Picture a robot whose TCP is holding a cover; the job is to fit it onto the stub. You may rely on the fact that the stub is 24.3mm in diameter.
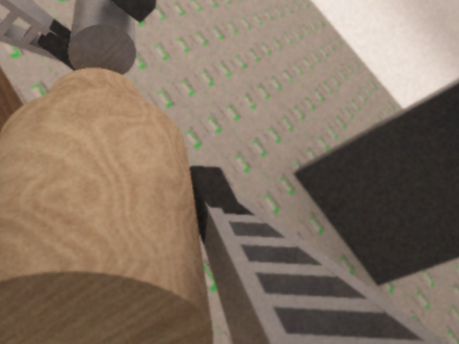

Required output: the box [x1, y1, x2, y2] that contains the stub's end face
[68, 24, 136, 80]
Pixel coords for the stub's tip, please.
[102, 53]
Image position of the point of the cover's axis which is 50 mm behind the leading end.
[86, 243]
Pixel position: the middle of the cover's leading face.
[94, 105]
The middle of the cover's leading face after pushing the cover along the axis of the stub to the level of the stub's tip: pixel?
[96, 65]
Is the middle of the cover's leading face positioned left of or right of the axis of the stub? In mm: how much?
Left, 1.8 mm
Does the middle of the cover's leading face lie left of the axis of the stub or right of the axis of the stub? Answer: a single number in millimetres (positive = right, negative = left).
-1.8
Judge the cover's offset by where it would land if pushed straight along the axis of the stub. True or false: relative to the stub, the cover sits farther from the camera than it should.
True
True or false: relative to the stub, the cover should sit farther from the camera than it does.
False
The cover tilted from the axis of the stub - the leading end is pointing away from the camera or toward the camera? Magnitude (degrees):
Toward, 3°
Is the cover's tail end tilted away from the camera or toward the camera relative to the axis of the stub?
Away
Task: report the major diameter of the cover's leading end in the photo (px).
97 px
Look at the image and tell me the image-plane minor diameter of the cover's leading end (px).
71 px
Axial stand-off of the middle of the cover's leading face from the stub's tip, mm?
22.5 mm
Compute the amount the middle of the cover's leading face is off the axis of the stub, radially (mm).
5.5 mm
